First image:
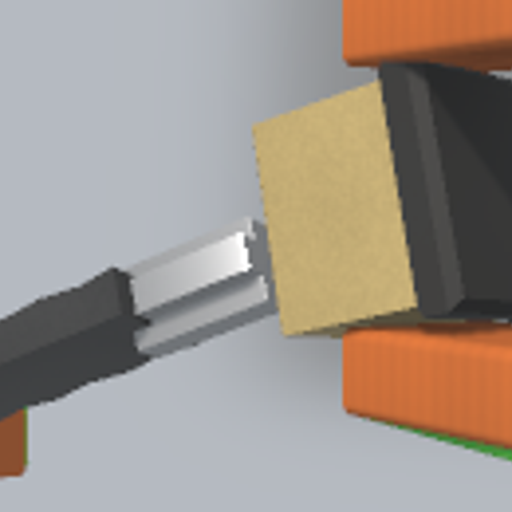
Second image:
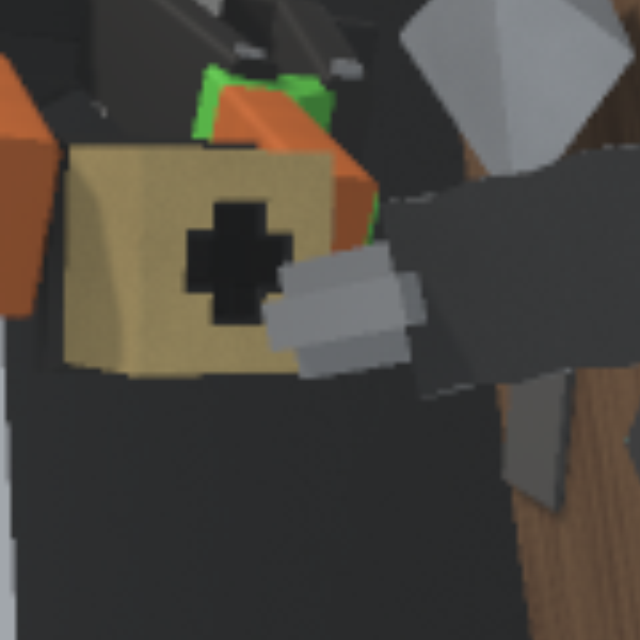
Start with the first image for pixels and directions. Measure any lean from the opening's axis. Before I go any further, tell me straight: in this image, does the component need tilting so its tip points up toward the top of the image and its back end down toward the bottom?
No
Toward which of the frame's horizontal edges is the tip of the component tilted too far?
Toward the top edge
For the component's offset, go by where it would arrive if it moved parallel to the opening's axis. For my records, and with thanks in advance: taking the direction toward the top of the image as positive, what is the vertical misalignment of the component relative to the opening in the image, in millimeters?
-1.0 mm
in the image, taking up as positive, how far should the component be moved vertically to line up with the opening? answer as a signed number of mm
+1.0 mm
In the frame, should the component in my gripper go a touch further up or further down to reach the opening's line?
up
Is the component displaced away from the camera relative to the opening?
Yes
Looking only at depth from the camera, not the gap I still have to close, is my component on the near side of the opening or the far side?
It's on the far side.
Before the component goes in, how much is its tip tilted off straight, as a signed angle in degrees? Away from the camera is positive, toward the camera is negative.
+13°
